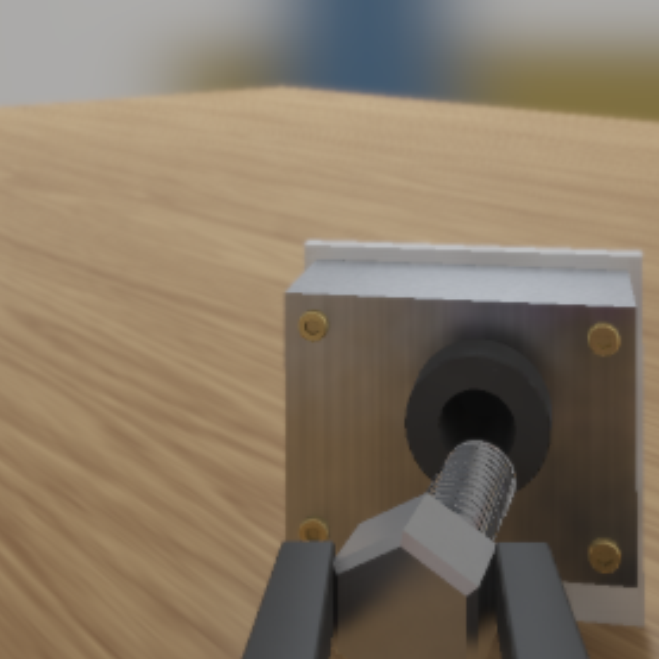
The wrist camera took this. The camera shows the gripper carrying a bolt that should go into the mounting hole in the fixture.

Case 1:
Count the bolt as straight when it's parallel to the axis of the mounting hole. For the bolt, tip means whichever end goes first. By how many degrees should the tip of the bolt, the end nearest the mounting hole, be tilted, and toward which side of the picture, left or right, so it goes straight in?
8° to the left
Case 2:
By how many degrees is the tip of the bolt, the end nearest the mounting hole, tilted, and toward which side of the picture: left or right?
8° to the right
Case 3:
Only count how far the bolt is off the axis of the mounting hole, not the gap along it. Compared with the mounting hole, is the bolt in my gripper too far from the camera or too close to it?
It's too far from the camera.
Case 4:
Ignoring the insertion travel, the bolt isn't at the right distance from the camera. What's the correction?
Bring it closer to the camera.
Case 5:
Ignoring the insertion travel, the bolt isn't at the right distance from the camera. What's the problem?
It's too far from the camera.
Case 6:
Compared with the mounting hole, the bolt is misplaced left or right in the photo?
Right
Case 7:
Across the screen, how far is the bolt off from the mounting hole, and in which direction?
2.1 mm to the right
